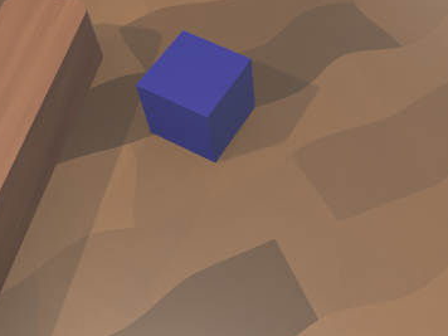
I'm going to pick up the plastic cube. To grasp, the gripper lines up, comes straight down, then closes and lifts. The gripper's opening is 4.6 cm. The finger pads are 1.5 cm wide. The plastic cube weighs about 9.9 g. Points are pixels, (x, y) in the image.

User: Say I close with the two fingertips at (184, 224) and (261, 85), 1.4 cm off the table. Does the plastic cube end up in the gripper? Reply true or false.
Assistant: false
